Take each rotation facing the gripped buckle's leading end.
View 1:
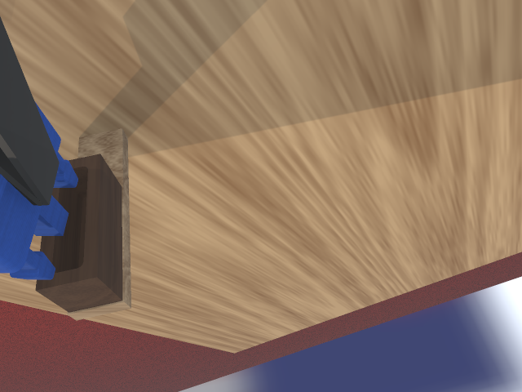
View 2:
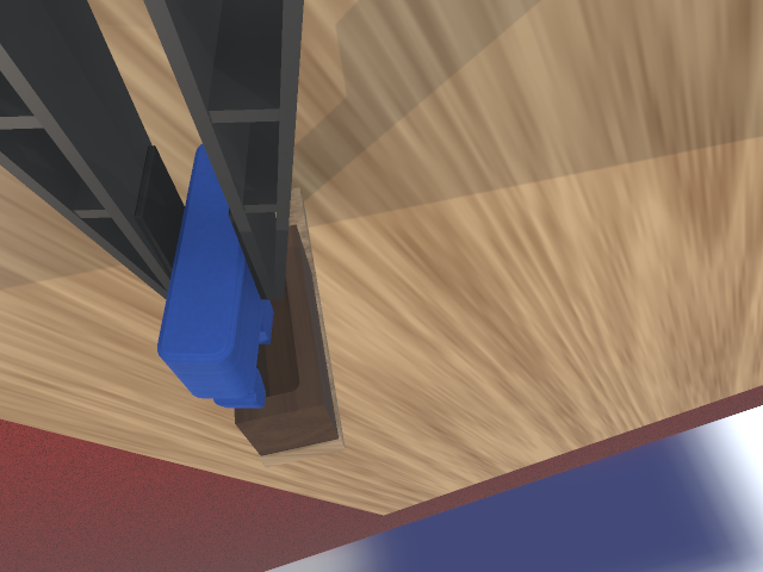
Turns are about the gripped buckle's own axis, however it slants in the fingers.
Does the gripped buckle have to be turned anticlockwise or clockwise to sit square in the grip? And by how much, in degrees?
Clockwise, 2°
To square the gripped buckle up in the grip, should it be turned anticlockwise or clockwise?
Clockwise
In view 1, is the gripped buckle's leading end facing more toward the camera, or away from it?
Away
